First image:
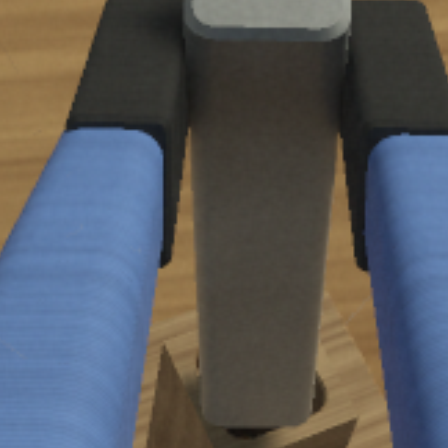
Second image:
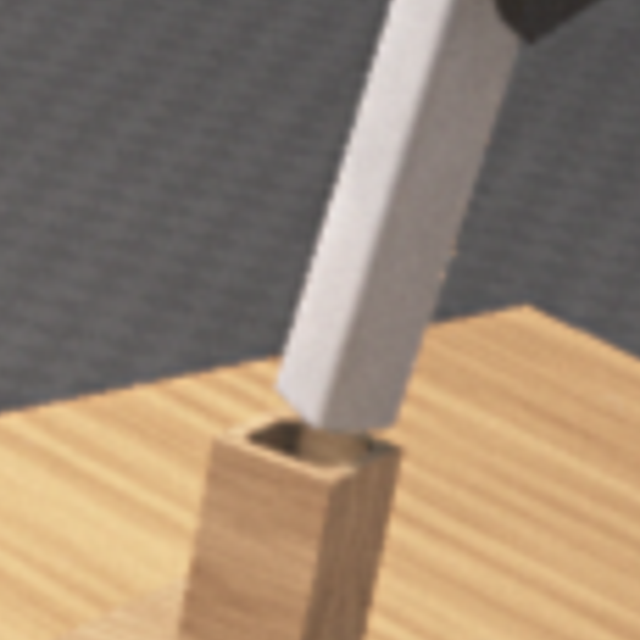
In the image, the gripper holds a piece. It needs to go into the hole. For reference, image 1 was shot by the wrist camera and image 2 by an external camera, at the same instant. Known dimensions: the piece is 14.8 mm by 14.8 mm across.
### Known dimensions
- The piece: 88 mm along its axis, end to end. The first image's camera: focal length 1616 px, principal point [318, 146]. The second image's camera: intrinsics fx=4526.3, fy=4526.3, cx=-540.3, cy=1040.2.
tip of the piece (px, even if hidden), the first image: [257, 378]
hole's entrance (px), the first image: [260, 378]
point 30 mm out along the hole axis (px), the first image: [291, 270]
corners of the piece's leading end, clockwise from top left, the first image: [210, 333], [305, 334], [305, 424], [207, 422]
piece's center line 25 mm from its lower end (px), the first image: [259, 293]
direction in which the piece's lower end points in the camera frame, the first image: [-0.04, 0.54, 0.84]
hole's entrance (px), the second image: [308, 441]
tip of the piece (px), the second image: [334, 410]
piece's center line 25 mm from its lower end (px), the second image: [382, 258]
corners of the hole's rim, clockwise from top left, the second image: [238, 438], [292, 413], [378, 445], [325, 470]
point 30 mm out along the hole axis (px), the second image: [345, 251]
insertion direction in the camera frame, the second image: [-0.08, 0.86, 0.51]
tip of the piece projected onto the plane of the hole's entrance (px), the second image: [327, 443]
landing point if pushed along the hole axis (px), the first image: [252, 395]
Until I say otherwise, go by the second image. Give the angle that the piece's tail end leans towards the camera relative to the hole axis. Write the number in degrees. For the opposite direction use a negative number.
4
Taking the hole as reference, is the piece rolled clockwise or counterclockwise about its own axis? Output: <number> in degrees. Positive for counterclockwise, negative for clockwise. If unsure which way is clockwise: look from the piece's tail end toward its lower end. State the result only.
-26
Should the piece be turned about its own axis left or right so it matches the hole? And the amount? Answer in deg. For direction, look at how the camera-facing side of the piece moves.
26° right
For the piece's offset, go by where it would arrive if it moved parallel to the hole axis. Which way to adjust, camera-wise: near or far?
Near.
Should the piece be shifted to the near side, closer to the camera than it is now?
Yes
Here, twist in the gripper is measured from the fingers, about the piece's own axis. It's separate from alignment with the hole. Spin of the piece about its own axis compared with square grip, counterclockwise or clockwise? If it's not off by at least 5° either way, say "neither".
neither
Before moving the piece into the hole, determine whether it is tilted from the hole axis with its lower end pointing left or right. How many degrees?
6° left
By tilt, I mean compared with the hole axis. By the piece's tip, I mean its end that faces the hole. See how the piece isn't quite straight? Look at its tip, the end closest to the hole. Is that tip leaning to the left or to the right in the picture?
Left
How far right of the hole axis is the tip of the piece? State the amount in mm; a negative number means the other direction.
2.8
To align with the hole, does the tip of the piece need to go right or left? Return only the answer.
left
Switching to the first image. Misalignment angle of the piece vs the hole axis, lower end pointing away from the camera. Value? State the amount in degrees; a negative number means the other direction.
4
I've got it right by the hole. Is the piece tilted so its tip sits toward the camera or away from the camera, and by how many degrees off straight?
Tip away from the camera, 4°
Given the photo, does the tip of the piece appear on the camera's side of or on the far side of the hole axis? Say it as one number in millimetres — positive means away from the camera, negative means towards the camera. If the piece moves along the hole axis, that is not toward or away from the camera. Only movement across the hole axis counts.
-2.8
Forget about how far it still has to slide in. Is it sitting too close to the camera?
Yes
